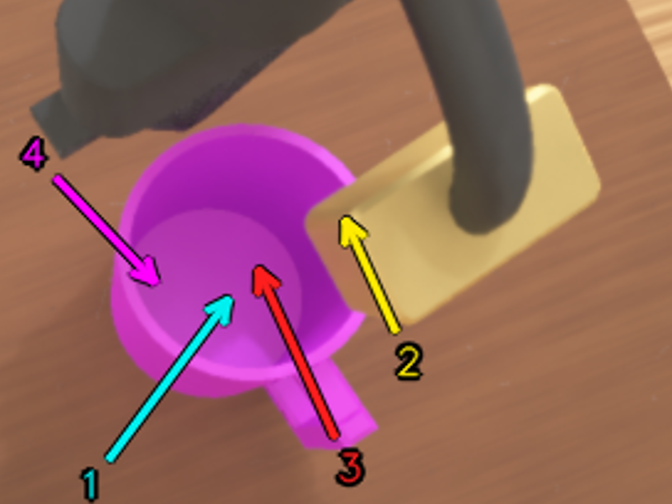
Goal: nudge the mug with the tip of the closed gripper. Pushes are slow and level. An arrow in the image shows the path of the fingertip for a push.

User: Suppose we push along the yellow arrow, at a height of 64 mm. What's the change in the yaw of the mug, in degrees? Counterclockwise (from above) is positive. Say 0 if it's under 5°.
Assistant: 29

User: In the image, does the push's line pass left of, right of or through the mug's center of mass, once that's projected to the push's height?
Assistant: Right of it

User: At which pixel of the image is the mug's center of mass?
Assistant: (232, 295)

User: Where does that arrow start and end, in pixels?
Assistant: From (395, 330) to (345, 221)
